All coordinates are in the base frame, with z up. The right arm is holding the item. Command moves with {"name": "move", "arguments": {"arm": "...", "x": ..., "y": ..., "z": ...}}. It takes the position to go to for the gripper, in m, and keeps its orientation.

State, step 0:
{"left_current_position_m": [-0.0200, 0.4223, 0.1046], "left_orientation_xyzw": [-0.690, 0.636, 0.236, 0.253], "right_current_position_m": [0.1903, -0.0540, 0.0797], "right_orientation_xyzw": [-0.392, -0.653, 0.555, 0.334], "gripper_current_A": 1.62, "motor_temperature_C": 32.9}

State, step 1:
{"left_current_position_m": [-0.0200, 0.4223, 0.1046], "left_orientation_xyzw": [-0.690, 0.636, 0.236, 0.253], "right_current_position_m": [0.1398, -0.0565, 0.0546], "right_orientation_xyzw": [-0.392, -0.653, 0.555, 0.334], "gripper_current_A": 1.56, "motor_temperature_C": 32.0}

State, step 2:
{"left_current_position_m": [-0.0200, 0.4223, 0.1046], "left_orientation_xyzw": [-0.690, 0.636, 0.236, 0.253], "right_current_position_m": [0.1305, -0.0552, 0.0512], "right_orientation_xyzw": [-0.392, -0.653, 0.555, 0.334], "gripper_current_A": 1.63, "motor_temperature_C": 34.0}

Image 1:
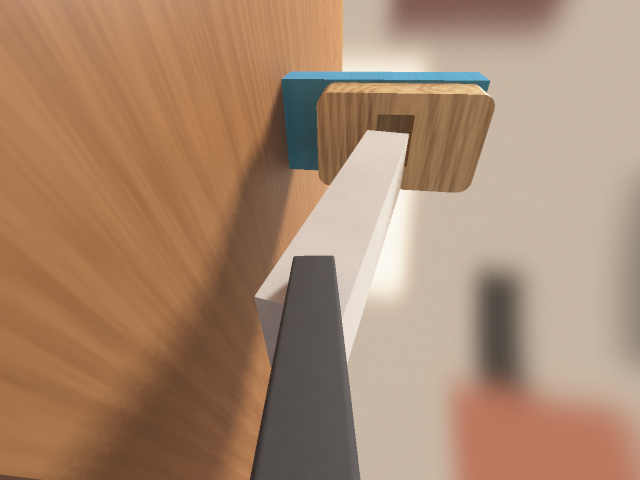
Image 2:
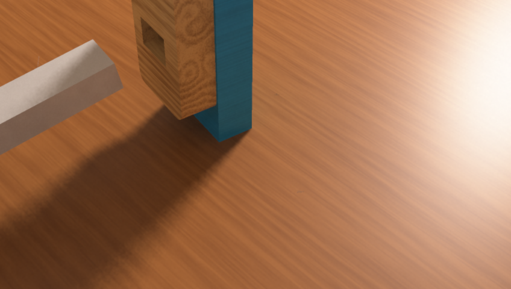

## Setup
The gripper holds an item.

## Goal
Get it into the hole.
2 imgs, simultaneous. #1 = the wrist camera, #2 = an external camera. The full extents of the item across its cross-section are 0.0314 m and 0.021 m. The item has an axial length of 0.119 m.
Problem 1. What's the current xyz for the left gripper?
[-0.0200, 0.4223, 0.1046]
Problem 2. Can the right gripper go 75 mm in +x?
{"name": "move", "arguments": {"arm": "right", "x": 0.2055, "y": -0.0552, "z": 0.0512}}
